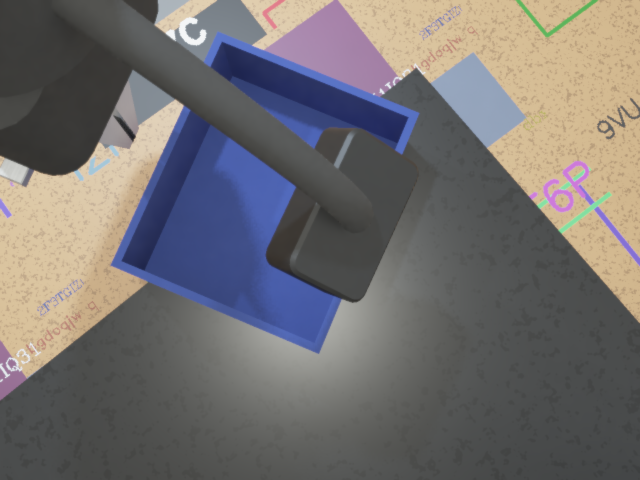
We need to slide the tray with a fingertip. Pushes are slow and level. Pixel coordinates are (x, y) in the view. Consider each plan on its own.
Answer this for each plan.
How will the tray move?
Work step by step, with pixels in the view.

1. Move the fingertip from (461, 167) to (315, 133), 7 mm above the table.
Center of mass: (270, 201)
Looking along the push, its line passes 45 mm right of the center of mass.
Pushing on the right turns it counterclockwise.
Answer: It slides, and turns counterclockwise by about 20° (seen from above).

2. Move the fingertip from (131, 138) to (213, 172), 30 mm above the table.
Center of mass: (270, 201)
Looking along the push, its line passes 1 mm left of the center of mass.
That leaves almost no lever to turn it.
Answer: It slides along with almost no turn.

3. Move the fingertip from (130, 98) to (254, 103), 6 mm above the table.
Center of mass: (270, 201)
Looking along the push, its line passes 57 mm left of the center of mass.
Pushing on the left turns it clockwise.
Answer: It slides, and turns clockwise by about 15° (seen from above).

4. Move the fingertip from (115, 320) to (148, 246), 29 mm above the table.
Center of mass: (270, 201)
Looking along the push, its line passes 47 mm left of the center of mass.
Pushing on the left turns it clockwise.
Answer: It slides, and turns clockwise by about 10° (seen from above).

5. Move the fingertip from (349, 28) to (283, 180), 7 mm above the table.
Center of mass: (270, 201)
The line of the push goes through the center of mass.
That leaves almost no lever to turn it.
Answer: It slides along with almost no turn.
